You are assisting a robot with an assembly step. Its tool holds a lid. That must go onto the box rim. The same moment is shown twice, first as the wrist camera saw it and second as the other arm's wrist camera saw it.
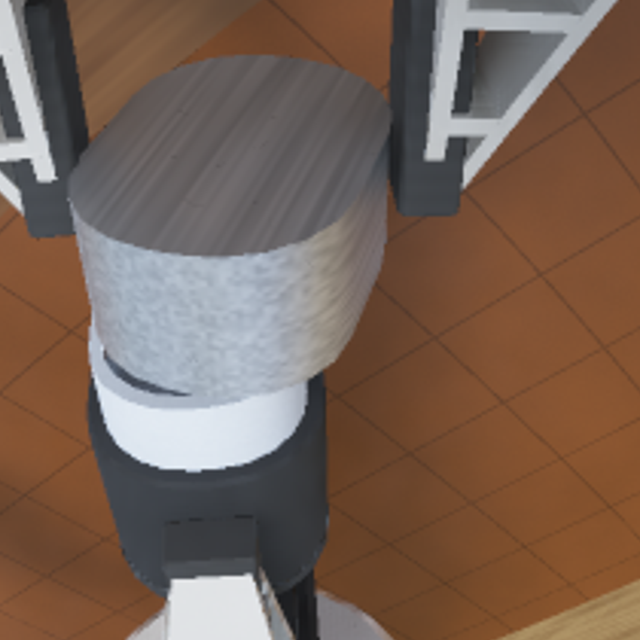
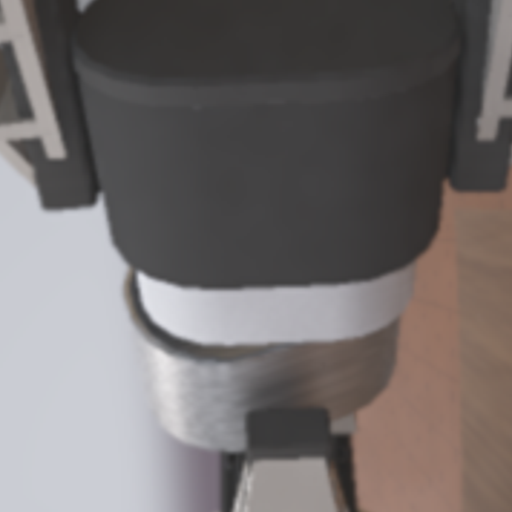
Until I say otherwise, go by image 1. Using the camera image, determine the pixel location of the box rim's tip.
[195, 302]
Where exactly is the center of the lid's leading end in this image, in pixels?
[244, 276]
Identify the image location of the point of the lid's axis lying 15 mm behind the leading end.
[237, 169]
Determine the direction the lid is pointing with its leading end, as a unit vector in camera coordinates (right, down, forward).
[0.06, 0.57, 0.82]
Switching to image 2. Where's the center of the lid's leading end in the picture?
[263, 271]
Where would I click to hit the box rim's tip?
[277, 272]
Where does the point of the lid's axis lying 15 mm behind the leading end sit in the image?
[267, 344]
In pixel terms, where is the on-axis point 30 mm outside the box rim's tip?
[283, 419]
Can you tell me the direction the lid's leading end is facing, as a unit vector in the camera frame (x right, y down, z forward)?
[-0.05, -0.55, -0.84]
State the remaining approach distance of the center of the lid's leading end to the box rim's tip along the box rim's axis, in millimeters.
5.0 mm
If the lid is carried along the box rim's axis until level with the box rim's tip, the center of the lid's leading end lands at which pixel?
[262, 243]
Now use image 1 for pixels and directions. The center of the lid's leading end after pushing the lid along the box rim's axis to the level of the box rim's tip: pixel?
[247, 308]
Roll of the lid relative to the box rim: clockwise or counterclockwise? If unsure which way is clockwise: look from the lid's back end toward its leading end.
clockwise
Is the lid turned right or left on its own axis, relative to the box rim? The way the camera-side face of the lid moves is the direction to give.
left
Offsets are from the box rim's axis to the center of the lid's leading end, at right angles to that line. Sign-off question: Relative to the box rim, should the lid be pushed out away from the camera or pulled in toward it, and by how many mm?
Out away from the camera, 2.3 mm
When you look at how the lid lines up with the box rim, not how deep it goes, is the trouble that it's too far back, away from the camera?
No
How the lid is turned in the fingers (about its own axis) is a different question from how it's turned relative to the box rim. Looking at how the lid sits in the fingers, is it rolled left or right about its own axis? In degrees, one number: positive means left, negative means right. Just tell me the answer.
+22
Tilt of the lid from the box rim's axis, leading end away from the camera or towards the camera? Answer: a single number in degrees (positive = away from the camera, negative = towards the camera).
0
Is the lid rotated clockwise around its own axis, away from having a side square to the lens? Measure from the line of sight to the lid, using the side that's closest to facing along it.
yes
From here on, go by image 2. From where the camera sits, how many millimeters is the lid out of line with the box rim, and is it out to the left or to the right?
1.8 mm, to the left
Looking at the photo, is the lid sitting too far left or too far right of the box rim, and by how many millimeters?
Too far left, 1.8 mm
